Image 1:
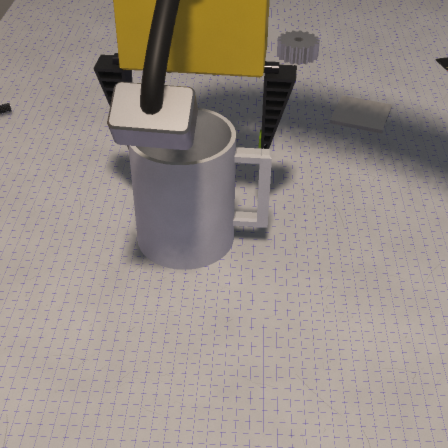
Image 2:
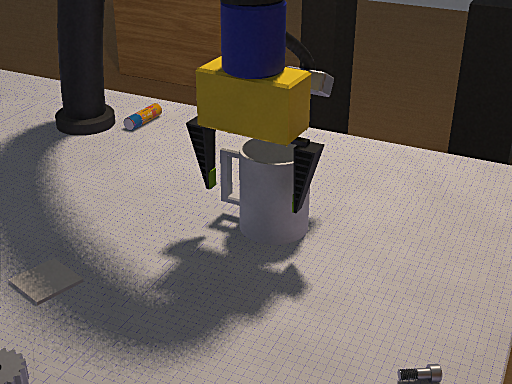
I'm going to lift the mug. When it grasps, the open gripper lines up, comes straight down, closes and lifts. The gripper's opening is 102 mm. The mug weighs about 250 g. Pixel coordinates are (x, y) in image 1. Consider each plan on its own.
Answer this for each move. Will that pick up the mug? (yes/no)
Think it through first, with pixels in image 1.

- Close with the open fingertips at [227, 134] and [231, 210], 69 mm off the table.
Way in: clear.
The fingers overlap it by 33 mm from their tips.
Width at the pads: 54 mm
Once gripped, the pads press on it head-on.
Weight: about 250 g
Center of mass: [191, 195], 30 mm horizontally from the middle of where it's gripped
The pads can hold that.
Answer: yes

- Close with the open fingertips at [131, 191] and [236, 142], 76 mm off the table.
Way in: clear.
The fingers overlap it by 25 mm from their tips.
Width at the pads: 80 mm
Once gripped, the pads press on it head-on.
Weight: about 250 g
Center of mass: [191, 195], 4 mm horizontally from the middle of where it's gripped
The pads can hold that.
Answer: yes
